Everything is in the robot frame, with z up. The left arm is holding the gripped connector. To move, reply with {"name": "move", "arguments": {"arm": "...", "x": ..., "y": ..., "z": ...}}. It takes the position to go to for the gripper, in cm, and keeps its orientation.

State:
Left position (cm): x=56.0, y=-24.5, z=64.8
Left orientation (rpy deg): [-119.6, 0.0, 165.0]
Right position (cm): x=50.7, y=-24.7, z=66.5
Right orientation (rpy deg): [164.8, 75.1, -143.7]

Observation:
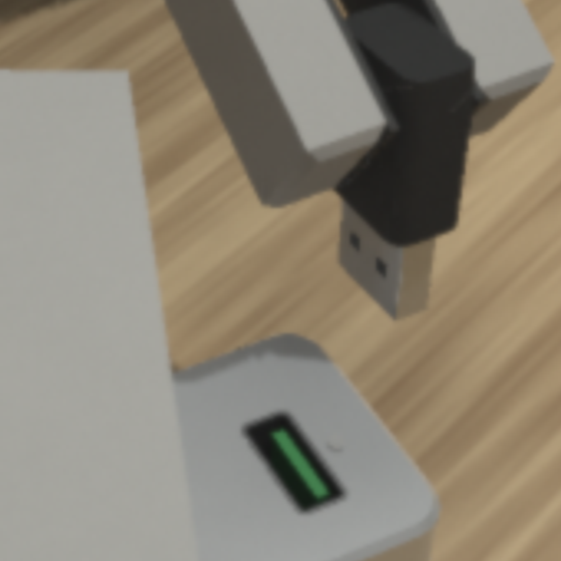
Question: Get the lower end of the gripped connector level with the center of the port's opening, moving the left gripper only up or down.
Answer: {"name": "move", "arguments": {"arm": "left", "x": 56.0, "y": -24.5, "z": 64.4}}
